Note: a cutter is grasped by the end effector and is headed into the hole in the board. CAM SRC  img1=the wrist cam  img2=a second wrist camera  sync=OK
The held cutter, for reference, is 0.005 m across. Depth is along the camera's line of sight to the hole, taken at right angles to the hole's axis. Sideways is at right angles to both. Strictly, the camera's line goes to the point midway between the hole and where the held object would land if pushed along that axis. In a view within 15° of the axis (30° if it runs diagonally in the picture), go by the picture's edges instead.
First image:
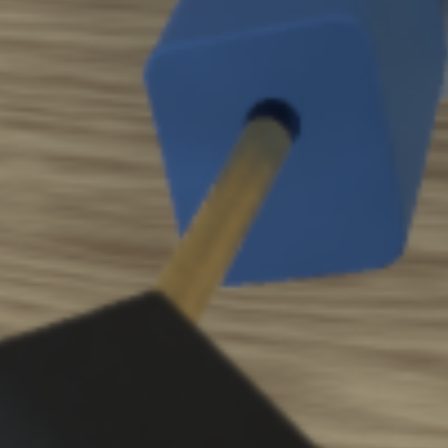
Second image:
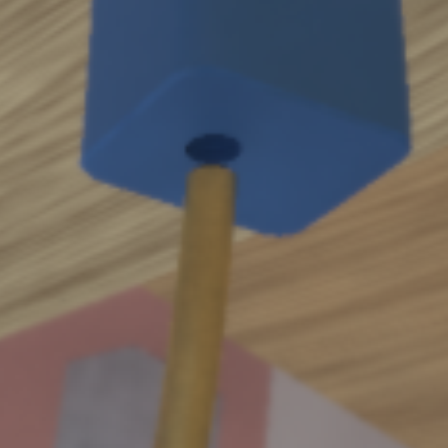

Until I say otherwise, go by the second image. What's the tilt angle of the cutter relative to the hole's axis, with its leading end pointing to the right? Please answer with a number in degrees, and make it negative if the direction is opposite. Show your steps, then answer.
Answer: Leading end at (212, 173)
20 mm back along its center line: (190, 383)
If it were straight, that would be at (198, 376)
The difference has a component of 8.0 px to the left
At about 11.13 px/mm, that's 8.0 / 11.13 = 0.7 mm
Its tail end leans asin(0.7 / 20) = 2° that way, so its leading end points to the right
Answer: 2

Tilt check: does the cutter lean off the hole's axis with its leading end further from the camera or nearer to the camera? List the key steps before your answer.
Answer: Leading end at (212, 173)
20 mm back along its center line: (190, 383)
If it were straight, that would be at (198, 376)
The difference has a component of 7.3 px further from the camera
At about 4.21 px/mm, that's 7.3 / 4.21 = 1.7 mm
Its tail end leans asin(1.7 / 20) = 5° that way, so its leading end points nearer to the camera
Answer: Nearer
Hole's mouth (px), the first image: (272, 124)
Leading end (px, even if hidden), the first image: (267, 138)
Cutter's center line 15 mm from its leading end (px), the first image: (215, 234)
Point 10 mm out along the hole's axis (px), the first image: (249, 183)
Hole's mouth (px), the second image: (213, 149)
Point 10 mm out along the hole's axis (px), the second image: (209, 246)
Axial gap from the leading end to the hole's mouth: 2.6 mm
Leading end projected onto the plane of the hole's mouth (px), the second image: (213, 149)
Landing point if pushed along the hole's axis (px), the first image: (272, 124)

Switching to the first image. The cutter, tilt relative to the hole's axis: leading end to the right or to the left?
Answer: Right
